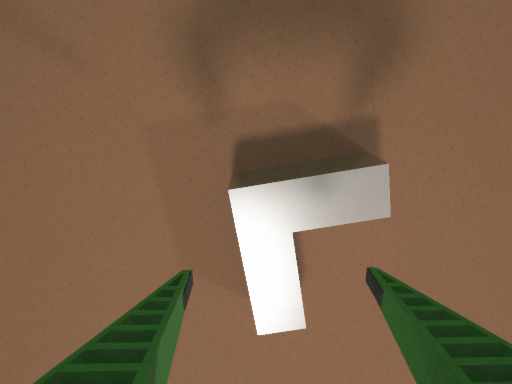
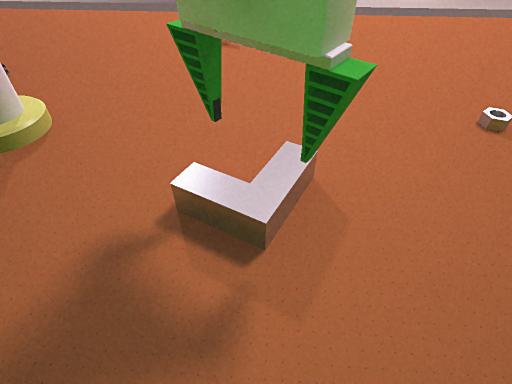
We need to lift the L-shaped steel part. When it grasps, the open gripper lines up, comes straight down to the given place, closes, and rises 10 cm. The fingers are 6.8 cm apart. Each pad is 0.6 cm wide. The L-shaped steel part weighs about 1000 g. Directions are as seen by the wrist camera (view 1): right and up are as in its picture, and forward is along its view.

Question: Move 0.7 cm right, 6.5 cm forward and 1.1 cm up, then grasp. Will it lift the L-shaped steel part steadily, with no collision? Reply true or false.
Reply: true

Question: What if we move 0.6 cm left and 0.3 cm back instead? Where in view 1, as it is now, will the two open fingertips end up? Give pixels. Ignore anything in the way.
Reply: [176, 279] and [354, 276]

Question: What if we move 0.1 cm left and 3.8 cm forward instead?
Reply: [206, 257] and [339, 255]

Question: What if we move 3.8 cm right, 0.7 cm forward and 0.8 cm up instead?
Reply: [287, 252] and [450, 250]

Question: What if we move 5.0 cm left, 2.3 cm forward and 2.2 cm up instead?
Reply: [95, 216] and [242, 214]

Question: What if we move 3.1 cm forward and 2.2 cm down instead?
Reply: [205, 304] and [343, 302]

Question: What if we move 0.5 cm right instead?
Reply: [204, 276] and [377, 274]

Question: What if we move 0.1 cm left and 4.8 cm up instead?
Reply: [189, 153] and [362, 151]

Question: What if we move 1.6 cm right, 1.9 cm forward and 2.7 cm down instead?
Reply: [237, 326] and [387, 323]
